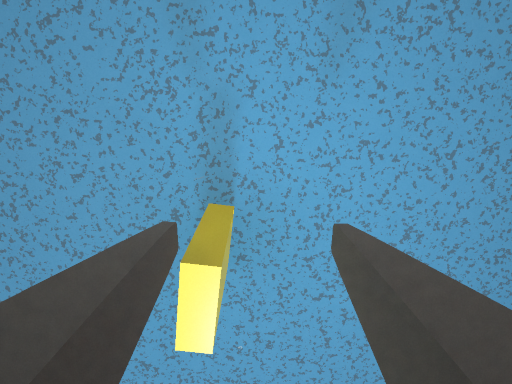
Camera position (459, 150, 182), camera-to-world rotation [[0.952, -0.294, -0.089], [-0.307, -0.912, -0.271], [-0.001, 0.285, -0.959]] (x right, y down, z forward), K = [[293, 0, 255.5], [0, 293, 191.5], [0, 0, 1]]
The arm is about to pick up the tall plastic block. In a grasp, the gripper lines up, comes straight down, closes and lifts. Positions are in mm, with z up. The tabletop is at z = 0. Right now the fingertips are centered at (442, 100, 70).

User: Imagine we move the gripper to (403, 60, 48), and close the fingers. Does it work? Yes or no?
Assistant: Yes
